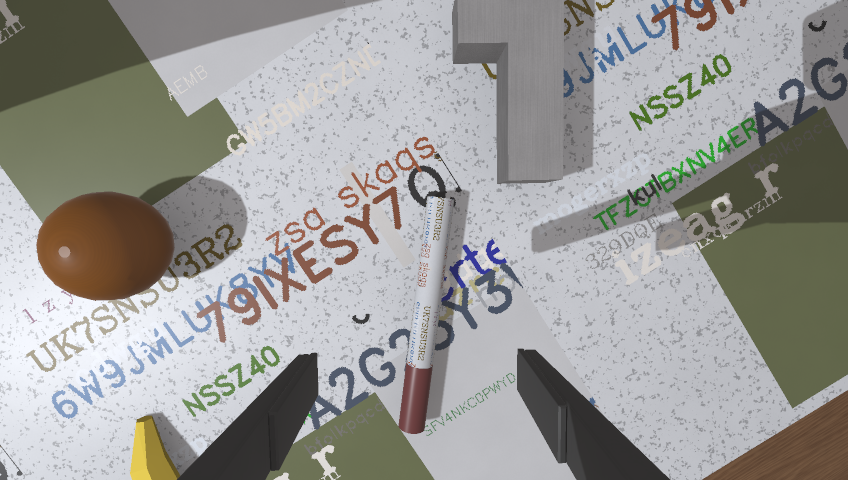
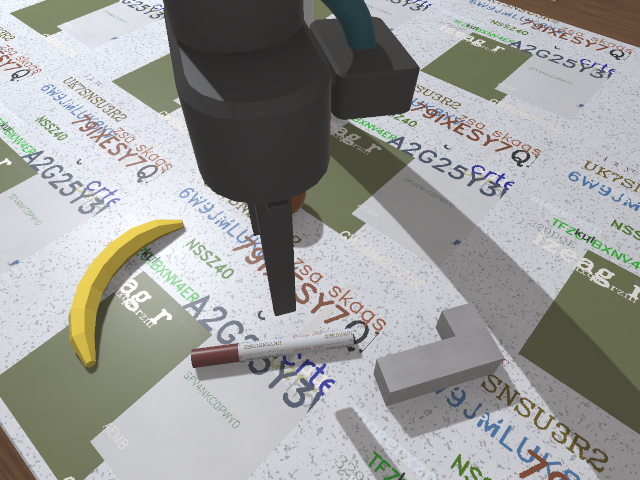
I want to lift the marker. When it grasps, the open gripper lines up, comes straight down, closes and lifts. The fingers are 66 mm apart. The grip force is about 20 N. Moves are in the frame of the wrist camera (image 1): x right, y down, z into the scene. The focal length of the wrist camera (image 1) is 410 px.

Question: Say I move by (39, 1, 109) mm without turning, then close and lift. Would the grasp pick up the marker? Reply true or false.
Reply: false

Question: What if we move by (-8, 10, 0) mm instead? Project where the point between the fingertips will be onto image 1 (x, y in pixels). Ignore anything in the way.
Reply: (395, 400)

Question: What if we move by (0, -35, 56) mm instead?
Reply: (419, 257)

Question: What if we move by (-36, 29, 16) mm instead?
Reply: (322, 434)

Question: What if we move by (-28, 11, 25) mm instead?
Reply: (348, 378)

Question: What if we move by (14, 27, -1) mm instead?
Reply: (460, 452)

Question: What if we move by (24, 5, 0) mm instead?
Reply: (489, 386)

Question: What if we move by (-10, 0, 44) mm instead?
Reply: (397, 339)
